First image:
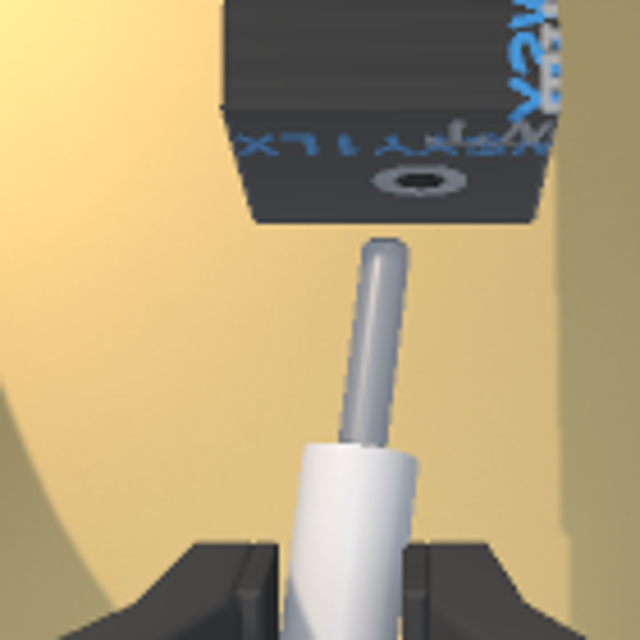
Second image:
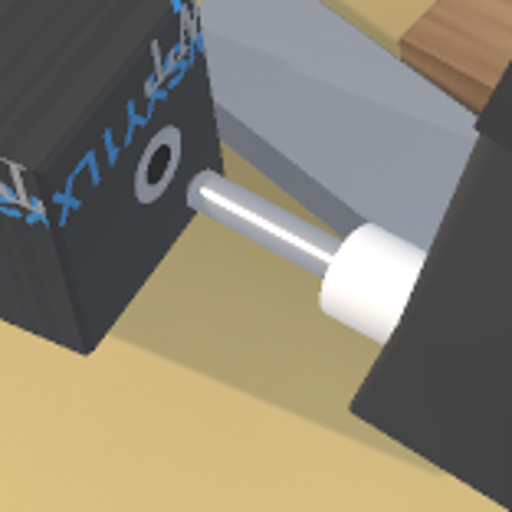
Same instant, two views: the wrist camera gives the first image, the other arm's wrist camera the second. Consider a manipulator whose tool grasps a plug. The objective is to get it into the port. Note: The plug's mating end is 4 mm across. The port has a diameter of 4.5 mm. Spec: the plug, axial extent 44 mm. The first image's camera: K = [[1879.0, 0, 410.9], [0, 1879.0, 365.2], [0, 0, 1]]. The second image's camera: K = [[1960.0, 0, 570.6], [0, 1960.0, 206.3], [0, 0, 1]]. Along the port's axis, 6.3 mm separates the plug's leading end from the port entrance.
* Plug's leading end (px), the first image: (387, 241)
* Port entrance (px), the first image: (420, 180)
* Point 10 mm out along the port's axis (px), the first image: (420, 294)
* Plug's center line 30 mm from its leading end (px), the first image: (343, 602)
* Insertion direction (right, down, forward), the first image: [0.00, -0.98, 0.21]
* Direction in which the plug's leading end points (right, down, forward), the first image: [0.11, -0.97, 0.21]
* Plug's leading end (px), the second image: (195, 185)
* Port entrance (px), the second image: (158, 164)
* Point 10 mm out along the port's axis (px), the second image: (246, 200)
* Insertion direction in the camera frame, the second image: [-0.91, -0.35, 0.23]
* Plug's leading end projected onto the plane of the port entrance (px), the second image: (138, 163)
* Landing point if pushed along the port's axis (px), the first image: (387, 168)
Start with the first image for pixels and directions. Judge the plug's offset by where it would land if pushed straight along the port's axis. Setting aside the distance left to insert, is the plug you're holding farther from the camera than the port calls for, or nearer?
Nearer
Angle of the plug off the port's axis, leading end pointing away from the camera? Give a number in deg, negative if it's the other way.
-0.2
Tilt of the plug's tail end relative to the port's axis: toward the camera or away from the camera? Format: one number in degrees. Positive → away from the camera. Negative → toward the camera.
0.2
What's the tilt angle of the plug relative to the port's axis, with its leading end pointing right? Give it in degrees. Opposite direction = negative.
6.6
